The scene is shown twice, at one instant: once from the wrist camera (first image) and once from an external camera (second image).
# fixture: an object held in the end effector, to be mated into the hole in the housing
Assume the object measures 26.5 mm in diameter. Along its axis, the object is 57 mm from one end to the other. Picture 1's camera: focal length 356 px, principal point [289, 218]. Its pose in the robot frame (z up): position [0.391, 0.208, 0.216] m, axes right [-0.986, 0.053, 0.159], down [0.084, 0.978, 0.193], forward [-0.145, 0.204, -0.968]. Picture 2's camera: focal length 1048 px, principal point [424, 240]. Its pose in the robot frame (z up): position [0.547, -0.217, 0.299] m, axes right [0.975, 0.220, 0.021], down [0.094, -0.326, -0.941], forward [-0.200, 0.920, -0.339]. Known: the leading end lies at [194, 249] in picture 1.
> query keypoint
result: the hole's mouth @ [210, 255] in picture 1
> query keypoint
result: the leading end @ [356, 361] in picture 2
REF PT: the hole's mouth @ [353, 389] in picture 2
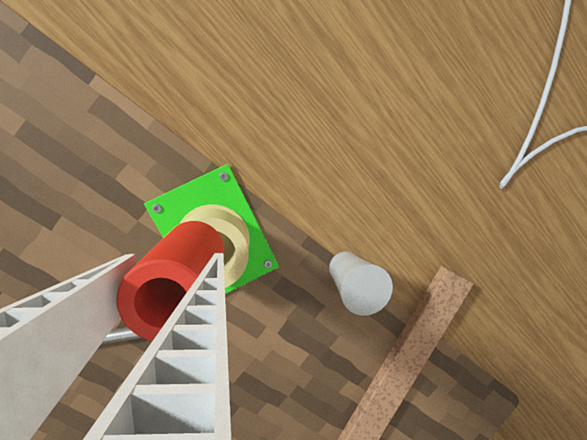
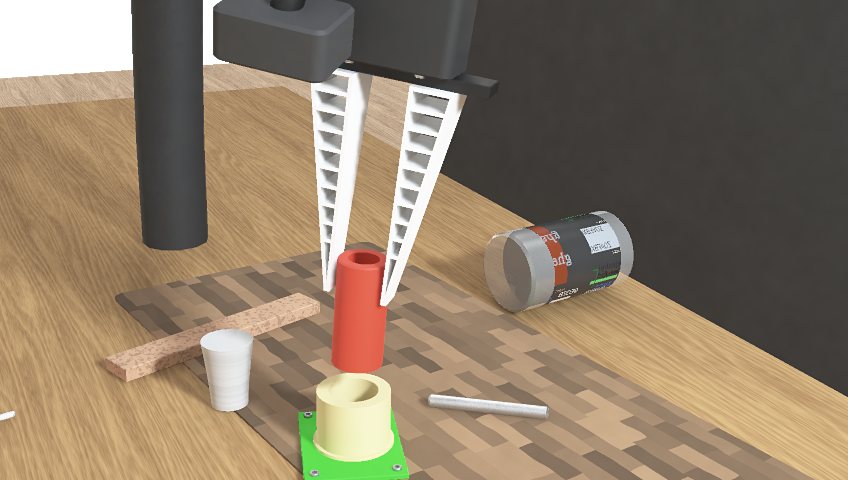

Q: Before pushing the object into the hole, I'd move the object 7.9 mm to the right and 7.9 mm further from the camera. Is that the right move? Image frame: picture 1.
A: Not yet. Tilt the object's rear end 4 deg to the right, pivoting on its leading end. Then make that move, and slide it straight in.
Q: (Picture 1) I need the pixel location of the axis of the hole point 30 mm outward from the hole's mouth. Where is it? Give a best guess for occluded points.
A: [206, 275]
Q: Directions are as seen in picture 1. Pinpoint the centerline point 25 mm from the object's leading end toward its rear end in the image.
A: [183, 267]
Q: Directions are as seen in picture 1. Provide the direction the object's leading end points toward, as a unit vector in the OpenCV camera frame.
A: [-0.09, -0.19, 0.98]
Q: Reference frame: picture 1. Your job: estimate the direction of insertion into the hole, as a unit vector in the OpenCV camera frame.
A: [-0.16, -0.19, 0.97]
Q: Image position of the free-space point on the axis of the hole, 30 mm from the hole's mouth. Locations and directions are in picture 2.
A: [353, 338]
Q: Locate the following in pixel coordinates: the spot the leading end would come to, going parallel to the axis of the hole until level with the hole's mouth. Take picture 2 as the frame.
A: [356, 399]
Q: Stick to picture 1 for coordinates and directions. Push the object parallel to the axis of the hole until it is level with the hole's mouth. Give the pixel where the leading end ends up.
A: [199, 237]
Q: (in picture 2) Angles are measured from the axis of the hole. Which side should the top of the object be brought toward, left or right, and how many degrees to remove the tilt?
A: Left, 4°
